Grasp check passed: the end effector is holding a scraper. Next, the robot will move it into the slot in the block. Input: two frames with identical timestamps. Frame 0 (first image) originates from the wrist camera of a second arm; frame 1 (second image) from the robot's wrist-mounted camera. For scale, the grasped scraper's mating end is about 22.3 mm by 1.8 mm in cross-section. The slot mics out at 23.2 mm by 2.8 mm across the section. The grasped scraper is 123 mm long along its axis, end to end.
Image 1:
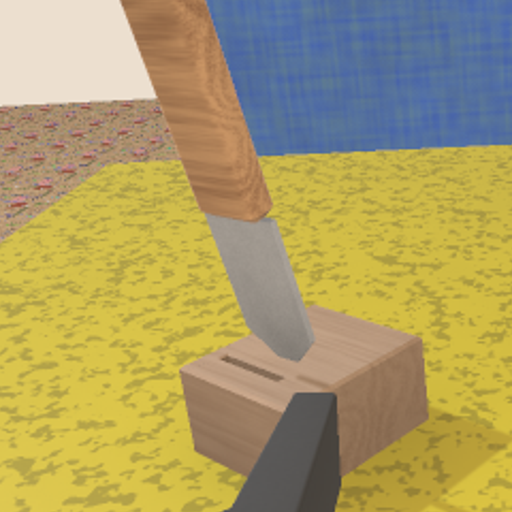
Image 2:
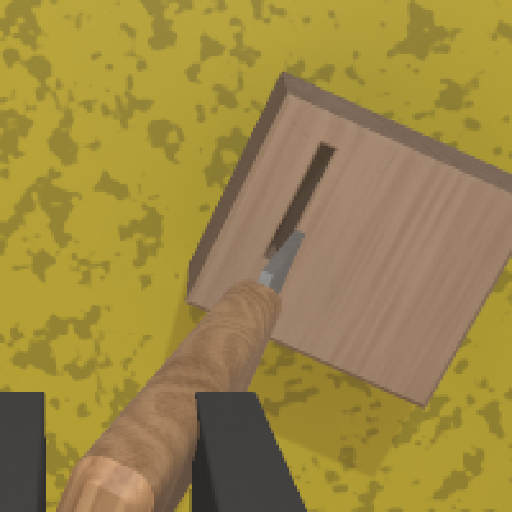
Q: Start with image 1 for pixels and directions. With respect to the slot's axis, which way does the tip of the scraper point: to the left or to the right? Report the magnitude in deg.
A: 10 degrees right

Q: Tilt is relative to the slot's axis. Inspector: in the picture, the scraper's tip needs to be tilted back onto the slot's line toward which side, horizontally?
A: Left

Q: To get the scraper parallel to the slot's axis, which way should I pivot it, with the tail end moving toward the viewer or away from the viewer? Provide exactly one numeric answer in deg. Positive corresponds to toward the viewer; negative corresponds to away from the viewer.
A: -7

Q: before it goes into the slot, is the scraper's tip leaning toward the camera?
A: no

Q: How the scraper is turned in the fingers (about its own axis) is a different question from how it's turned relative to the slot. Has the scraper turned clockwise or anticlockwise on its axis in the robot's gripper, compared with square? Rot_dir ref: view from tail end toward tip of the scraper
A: clockwise

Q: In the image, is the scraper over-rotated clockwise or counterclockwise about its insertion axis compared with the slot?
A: counterclockwise

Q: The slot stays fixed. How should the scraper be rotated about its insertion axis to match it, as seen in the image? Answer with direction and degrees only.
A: clockwise 4 degrees

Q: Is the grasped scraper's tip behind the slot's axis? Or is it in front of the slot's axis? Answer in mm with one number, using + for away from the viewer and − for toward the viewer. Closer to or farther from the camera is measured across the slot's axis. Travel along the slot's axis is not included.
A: -9

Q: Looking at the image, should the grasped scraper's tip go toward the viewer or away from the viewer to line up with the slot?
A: away

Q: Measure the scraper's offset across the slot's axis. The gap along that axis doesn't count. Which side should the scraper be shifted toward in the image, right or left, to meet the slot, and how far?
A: Left, 10 mm

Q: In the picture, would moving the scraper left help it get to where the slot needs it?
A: Yes
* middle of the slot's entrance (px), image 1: [251, 367]
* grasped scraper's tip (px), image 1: [289, 358]
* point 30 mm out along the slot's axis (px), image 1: [234, 260]
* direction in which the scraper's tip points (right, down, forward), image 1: [0.18, 0.82, 0.54]
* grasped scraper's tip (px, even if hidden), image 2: [282, 279]
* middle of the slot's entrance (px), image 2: [299, 204]
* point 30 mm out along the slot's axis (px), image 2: [309, 252]
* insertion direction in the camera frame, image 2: [0.11, -0.29, 0.95]
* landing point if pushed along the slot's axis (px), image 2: [281, 271]
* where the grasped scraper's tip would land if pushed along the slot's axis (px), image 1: [292, 375]
